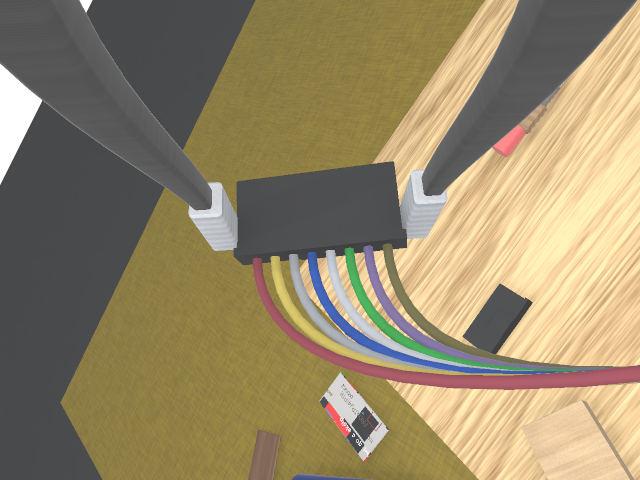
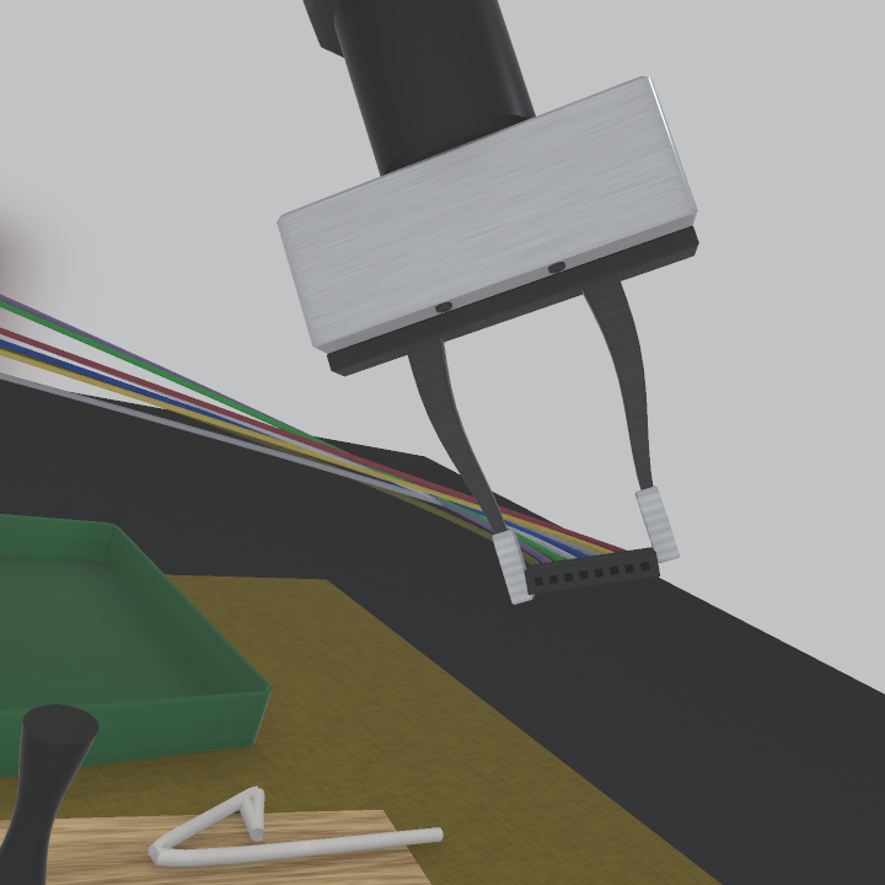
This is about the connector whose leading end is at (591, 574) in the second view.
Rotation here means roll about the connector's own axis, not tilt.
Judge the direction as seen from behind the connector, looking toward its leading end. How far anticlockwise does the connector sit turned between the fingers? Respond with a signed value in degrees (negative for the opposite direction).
7.9
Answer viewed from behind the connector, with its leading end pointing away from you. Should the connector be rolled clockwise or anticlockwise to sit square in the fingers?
Clockwise
